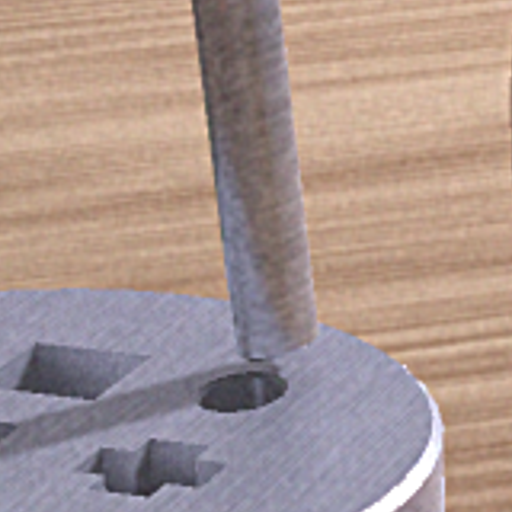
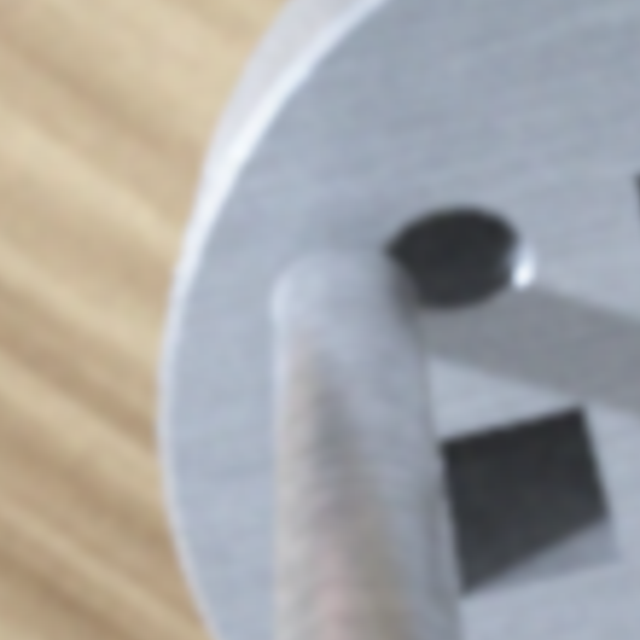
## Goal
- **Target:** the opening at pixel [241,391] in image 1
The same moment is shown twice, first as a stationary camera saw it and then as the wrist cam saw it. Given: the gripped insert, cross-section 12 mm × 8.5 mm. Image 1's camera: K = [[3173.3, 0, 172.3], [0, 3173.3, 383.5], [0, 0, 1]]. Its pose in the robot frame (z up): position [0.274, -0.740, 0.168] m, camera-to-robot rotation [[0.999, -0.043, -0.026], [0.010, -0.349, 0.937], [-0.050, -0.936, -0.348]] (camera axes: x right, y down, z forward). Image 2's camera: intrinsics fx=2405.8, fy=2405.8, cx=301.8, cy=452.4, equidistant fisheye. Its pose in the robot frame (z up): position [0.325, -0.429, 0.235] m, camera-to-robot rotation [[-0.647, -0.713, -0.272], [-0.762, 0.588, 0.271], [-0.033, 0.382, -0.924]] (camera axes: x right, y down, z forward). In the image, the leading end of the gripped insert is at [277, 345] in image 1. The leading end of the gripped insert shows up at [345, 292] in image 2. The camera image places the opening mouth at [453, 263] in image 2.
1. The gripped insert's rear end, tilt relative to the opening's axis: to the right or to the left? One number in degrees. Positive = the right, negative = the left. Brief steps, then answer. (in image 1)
Tip at [277, 345]
30 mm back along its center line: [248, 103]
If it were straight, that would be at [268, 101]
The difference has a component of 19.7 px to the left
At about 8.64 px/mm, that's 19.7 / 8.64 = 2.3 mm
Its rear end leans asin(2.3 / 30) = 4° that way, so its tip points to the right
Answer: -4
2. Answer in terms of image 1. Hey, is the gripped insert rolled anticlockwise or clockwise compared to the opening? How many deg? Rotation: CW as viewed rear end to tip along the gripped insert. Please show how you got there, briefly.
Across its tip, its midline runs from [254, 341] to [301, 349]
Matched to the opening, that would run from [250, 344] to [305, 346]
So it's rolled about 15° clockwise
Answer: Clockwise, 15°
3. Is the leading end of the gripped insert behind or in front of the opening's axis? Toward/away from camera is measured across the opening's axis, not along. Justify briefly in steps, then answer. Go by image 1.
Image 1: tip at [277, 345], opening at [241, 391]
Image 2: tip at [345, 292], opening at [453, 263]
Let g be the gap along the axis, d the offset away from image 1's camera, and s the offset to the right in image 1
s ≈ 4.5 mm
In image 1 it looks 5.3 mm out along the axis: 0.94 g + 0.35 d = 5.3
In image 2 it looks -9.4 mm across the axis (right is positive): -0.83 d - 0.56 s = -9.4
Solving: g = 2.6 mm, d = 8.3 mm
Answer: Behind
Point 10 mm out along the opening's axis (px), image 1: [237, 310]
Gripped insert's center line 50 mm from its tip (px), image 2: [367, 577]
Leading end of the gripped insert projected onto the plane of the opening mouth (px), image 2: [345, 283]
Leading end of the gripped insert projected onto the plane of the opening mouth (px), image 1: [278, 365]
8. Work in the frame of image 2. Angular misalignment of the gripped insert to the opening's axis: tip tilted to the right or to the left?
Left
